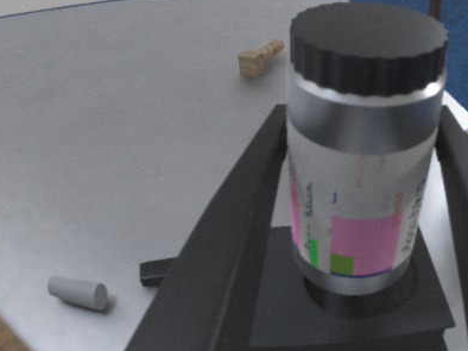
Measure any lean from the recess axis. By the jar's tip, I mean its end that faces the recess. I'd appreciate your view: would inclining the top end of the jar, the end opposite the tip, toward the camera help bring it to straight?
No

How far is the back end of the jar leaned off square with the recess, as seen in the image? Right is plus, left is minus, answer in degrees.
3°

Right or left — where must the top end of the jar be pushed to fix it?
It must be pushed to the left.

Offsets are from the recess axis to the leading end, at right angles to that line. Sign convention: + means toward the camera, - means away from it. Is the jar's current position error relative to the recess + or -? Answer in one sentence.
The error is +.

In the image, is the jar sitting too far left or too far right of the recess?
Left

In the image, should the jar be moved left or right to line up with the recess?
Right

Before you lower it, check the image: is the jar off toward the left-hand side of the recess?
Yes
